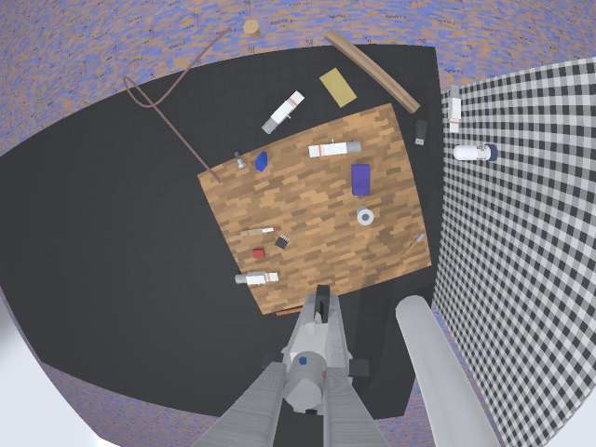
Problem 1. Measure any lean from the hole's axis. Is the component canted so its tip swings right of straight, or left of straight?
Right

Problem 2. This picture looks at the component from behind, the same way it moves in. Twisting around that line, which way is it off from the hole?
Counterclockwise.

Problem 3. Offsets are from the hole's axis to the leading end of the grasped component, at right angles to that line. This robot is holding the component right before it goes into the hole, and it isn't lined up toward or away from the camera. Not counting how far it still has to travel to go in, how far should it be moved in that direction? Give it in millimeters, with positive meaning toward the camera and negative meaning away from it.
+5.6 mm

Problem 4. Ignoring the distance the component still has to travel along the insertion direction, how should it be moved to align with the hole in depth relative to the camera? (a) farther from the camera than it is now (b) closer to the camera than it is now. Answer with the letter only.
b
